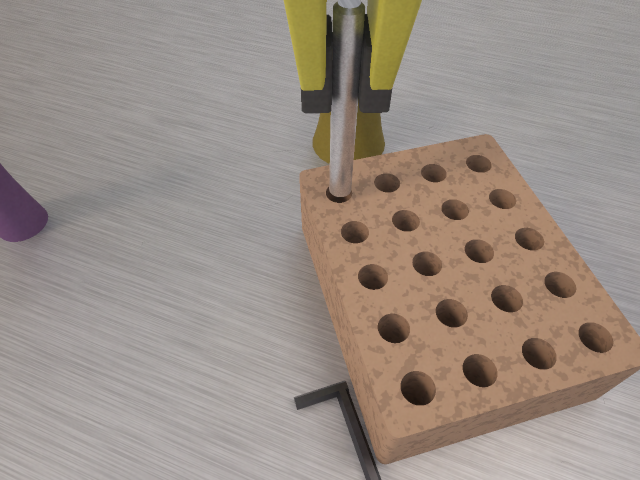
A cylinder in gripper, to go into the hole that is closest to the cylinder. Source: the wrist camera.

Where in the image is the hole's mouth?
[339, 192]
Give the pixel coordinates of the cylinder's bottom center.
[340, 191]
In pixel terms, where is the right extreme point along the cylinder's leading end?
[347, 191]
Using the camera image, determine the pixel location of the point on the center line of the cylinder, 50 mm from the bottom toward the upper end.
[346, 65]
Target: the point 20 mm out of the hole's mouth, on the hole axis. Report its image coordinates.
[340, 151]
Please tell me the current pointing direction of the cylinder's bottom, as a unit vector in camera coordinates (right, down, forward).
[0.00, 0.59, 0.80]
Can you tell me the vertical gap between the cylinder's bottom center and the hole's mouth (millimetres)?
2 mm
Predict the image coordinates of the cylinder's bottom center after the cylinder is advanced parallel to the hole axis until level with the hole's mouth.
[339, 194]
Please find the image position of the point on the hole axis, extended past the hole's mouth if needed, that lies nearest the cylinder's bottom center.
[339, 188]
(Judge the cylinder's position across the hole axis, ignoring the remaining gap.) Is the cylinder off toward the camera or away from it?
toward
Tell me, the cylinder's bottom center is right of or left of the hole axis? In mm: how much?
0 mm
